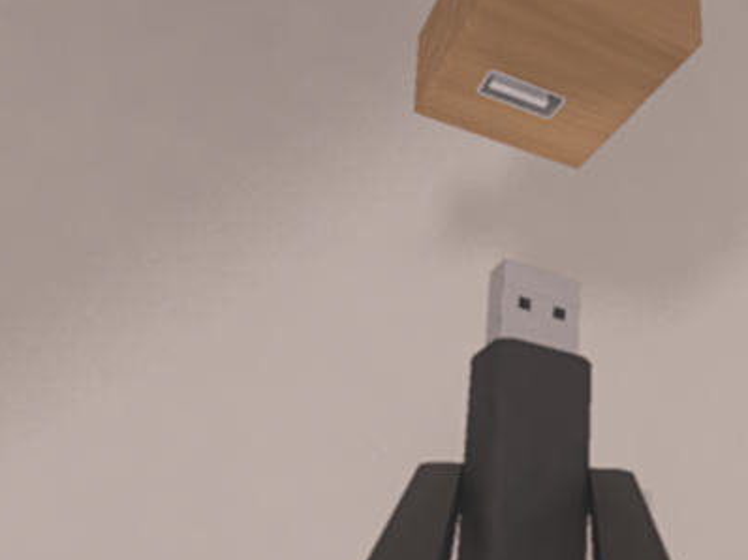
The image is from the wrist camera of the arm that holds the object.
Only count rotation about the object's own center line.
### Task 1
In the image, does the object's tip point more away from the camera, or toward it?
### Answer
away
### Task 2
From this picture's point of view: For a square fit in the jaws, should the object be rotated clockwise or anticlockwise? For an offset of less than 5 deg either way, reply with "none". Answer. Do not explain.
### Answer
anticlockwise
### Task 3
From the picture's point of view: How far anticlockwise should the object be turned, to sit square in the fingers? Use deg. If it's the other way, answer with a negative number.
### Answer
28.9
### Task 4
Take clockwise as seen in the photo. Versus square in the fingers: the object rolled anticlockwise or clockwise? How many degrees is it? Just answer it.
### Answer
clockwise, 28.9 deg
